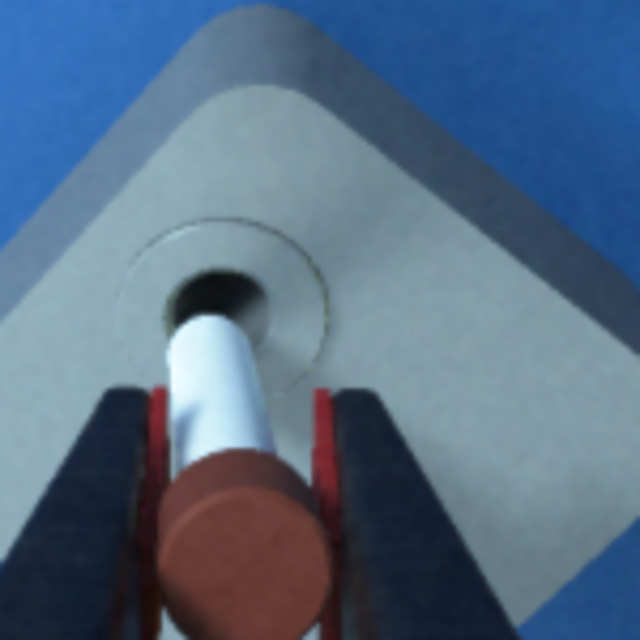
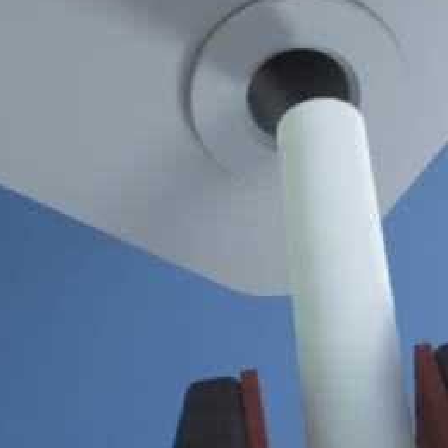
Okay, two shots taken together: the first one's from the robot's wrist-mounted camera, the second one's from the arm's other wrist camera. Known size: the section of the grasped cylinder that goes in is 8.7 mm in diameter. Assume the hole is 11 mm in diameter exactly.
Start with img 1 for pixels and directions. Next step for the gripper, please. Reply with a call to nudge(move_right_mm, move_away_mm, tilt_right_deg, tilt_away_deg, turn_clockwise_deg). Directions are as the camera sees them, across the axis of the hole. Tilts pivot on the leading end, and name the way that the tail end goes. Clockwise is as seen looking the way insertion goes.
nudge(1.2, -0.4, -3, 16, 0)
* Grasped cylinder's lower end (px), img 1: (210, 356)
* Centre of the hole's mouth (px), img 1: (222, 319)
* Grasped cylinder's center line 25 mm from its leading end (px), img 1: (222, 432)
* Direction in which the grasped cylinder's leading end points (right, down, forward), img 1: [-0.06, -0.07, 1.00]
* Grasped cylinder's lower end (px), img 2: (320, 130)
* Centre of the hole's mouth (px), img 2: (299, 100)
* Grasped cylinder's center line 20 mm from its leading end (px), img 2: (341, 295)
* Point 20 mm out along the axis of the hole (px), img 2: (328, 208)
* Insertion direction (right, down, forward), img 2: [-0.14, -0.62, 0.77]
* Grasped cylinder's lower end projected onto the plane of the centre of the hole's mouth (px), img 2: (310, 96)
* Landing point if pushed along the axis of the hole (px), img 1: (211, 322)
